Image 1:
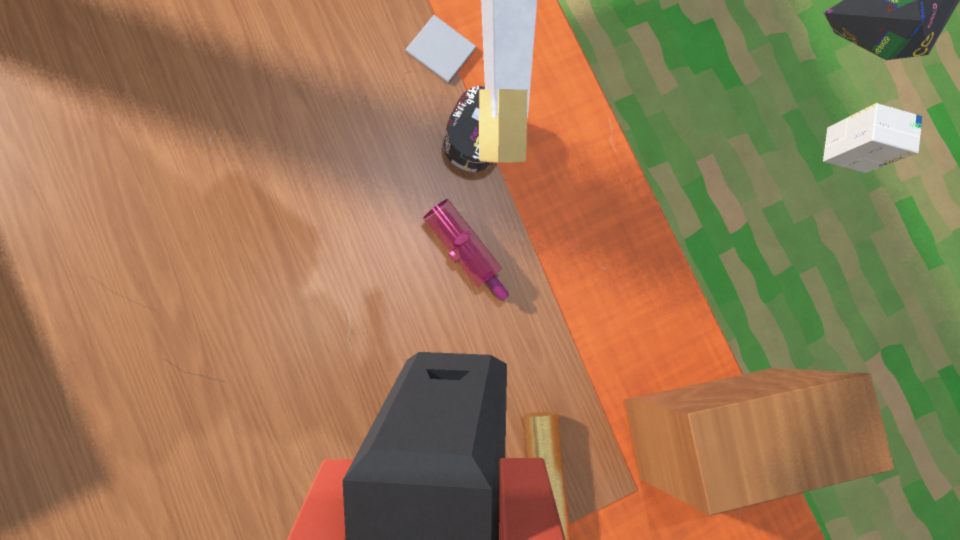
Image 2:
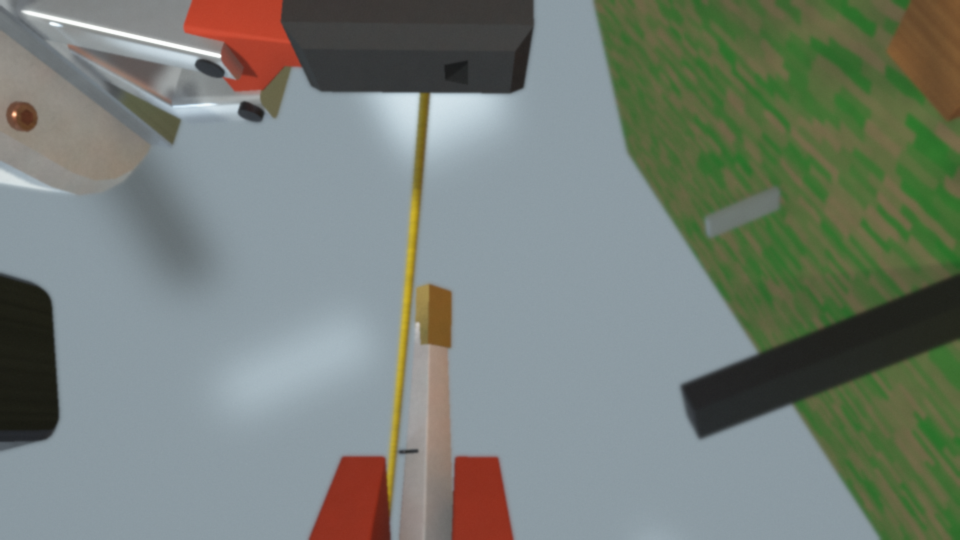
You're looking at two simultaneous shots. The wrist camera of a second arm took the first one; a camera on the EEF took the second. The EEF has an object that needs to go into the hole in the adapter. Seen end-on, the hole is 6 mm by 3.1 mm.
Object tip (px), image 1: (506, 161)
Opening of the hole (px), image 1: (446, 374)
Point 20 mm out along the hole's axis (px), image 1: (445, 223)
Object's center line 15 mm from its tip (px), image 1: (508, 20)
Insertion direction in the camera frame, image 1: [-0.01, 0.97, 0.24]
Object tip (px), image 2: (432, 288)
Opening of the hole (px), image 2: (456, 72)
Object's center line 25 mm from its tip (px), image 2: (428, 484)
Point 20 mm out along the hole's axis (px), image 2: (454, 215)
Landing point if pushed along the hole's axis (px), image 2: (436, 100)
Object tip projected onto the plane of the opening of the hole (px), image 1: (502, 387)
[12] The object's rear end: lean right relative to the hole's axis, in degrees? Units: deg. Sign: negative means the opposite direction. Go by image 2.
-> 0
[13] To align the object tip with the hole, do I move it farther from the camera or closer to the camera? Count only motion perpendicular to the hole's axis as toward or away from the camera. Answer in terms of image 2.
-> Closer
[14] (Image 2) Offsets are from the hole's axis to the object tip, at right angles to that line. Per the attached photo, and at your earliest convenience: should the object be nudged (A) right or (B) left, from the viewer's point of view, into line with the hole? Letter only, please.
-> A
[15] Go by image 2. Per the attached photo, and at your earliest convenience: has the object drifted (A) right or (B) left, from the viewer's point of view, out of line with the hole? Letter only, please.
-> B
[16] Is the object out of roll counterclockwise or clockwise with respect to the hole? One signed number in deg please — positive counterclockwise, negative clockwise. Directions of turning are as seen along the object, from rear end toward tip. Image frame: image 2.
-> 31
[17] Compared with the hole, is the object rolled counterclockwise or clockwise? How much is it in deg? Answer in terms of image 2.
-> Counterclockwise, 31°
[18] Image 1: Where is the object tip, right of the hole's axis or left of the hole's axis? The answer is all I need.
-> Right
